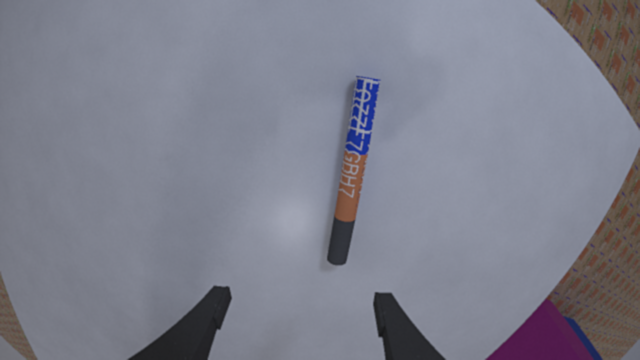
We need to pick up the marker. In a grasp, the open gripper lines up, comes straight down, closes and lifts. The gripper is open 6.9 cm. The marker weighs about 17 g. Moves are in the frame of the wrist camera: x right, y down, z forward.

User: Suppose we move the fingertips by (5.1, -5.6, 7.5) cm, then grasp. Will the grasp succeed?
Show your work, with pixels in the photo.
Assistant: Open fingertips: (330, 178) and (424, 180)
Their height above the table: 0.6 cm
Way in: clear.
The fingers overlap it by 1.0 cm from their tips.
Width at the pads: 1.5 cm
Once gripped, the pads press on it head-on.
Weight: about 17 g
Center of mass: (351, 179), 0.1 cm horizontally from the middle of where it's gripped
The pads can hold that.
Answer: Yes

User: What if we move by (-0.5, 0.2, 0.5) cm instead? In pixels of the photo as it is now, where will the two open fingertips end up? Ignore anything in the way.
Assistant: (224, 292) and (361, 298)

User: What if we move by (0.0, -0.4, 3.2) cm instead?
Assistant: (245, 265) and (364, 269)

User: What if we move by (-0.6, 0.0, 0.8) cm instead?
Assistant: (224, 286) and (359, 292)

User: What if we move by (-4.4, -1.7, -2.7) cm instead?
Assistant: (120, 265) and (269, 284)
